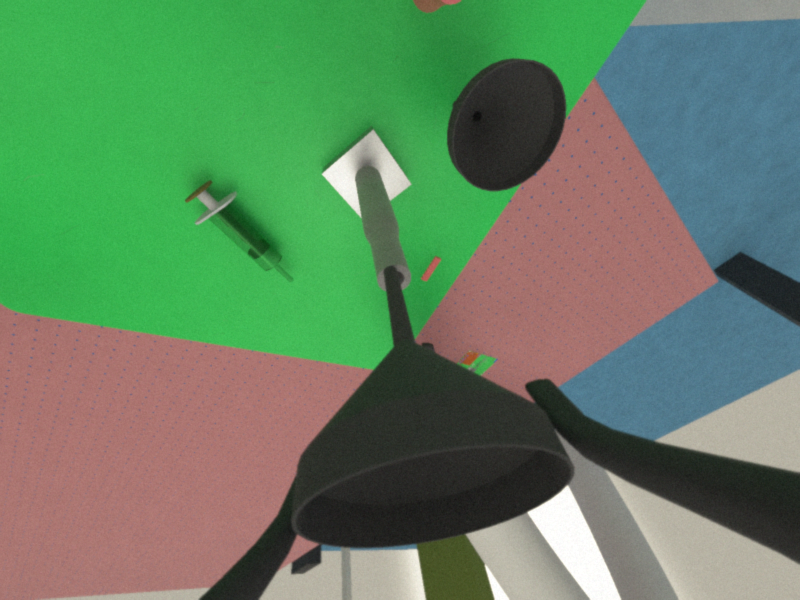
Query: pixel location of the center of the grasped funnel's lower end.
[390, 271]
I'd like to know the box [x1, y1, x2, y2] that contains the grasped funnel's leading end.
[383, 265, 397, 277]
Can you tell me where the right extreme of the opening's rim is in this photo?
[404, 276]
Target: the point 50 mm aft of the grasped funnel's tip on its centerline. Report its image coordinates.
[408, 363]
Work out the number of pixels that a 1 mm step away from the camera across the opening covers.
1.8
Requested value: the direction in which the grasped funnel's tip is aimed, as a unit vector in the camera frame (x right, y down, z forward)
[-0.14, -0.65, 0.75]
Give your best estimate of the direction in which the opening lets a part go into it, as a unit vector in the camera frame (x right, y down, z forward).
[-0.17, -0.64, 0.75]
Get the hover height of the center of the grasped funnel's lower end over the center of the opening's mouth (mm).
0.7 mm
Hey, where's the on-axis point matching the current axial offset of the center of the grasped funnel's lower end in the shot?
[394, 280]
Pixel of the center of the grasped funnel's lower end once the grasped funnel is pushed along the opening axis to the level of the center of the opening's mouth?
[390, 270]
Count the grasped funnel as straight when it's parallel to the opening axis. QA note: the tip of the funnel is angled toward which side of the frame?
Right
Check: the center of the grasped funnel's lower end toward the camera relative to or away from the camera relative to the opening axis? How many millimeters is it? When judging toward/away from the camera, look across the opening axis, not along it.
toward, 5.1 mm
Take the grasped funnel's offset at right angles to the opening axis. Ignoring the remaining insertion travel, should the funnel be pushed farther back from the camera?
Yes.
